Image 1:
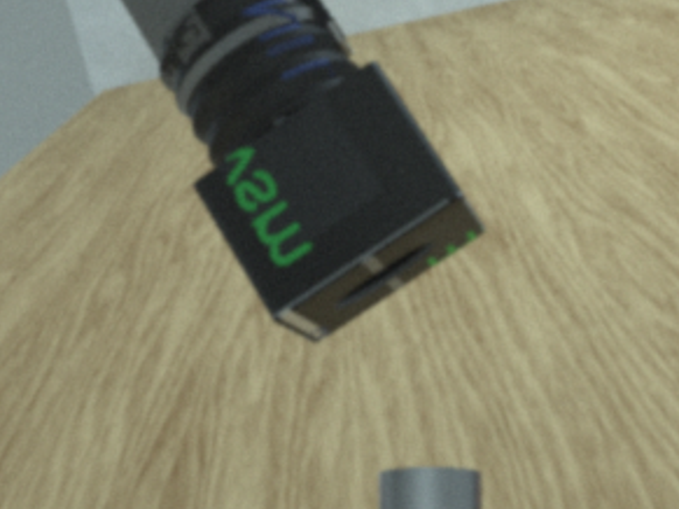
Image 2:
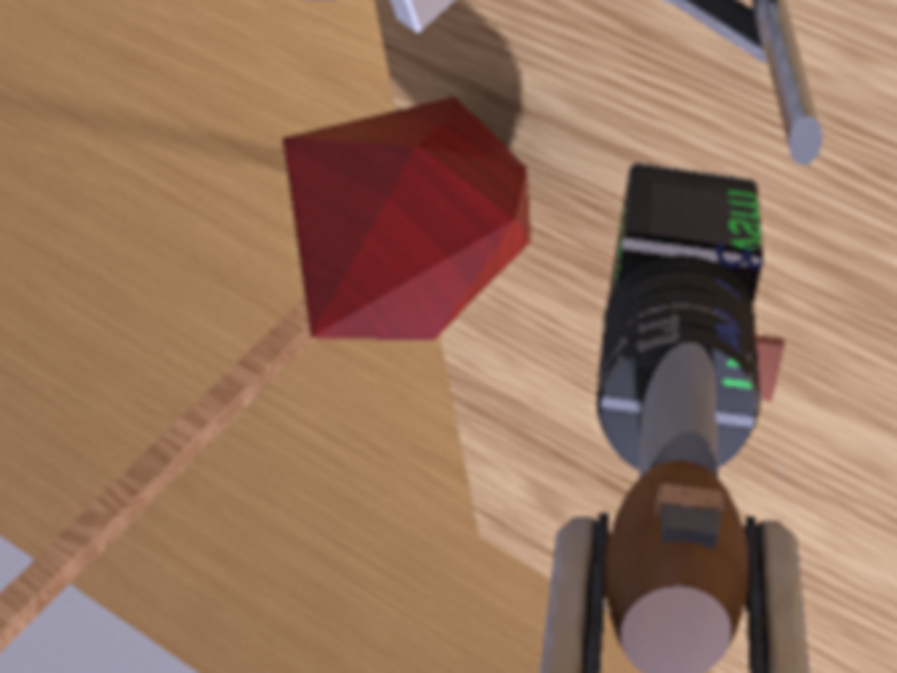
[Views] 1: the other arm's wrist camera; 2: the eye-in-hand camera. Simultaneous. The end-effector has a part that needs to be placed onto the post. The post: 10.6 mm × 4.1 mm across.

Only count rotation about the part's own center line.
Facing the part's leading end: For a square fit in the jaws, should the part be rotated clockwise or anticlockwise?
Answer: Clockwise
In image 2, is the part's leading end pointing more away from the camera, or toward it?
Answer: Away
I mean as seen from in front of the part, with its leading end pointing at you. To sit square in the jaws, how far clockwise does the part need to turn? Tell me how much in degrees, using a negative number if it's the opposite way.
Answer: 8
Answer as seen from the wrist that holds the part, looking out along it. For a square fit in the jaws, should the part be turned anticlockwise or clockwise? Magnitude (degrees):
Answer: 8° anticlockwise
